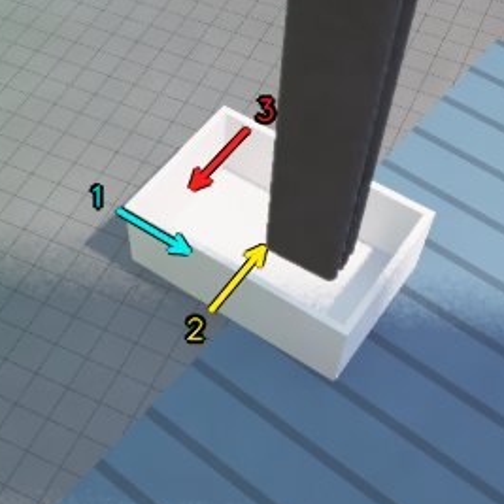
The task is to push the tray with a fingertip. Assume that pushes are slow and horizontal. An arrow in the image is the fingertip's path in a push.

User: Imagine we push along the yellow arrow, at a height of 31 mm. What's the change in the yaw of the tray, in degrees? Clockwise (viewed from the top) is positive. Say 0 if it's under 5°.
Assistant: 0
